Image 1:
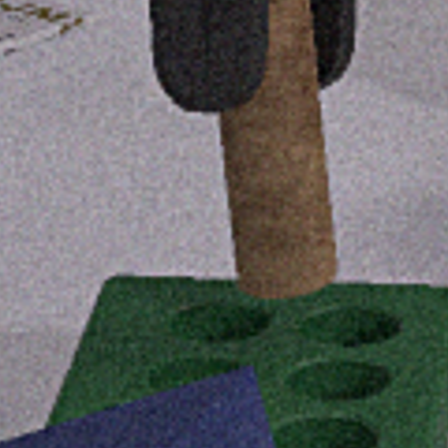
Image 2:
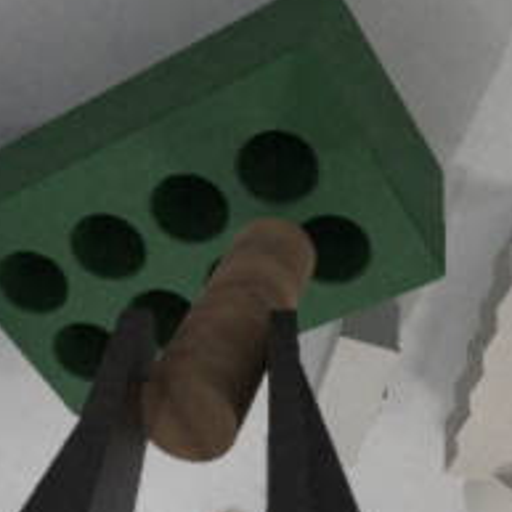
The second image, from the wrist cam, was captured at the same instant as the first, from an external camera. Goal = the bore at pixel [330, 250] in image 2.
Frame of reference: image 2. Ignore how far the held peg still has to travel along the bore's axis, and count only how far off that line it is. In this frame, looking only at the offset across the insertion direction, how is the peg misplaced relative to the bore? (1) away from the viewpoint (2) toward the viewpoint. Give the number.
2

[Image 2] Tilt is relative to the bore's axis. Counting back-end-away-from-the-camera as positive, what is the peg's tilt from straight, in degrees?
-3.3 degrees

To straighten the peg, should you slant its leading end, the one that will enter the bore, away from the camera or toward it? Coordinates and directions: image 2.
toward

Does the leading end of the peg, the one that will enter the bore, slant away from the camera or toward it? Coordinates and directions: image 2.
away

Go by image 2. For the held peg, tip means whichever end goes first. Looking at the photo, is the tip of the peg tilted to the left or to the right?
To the right.

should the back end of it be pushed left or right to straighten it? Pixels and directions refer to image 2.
right

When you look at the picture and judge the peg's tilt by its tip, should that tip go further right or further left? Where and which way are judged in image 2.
The tip should go further left.

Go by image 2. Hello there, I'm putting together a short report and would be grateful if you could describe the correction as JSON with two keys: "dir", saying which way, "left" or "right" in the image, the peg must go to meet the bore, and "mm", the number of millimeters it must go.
{"dir": "right", "mm": 11}
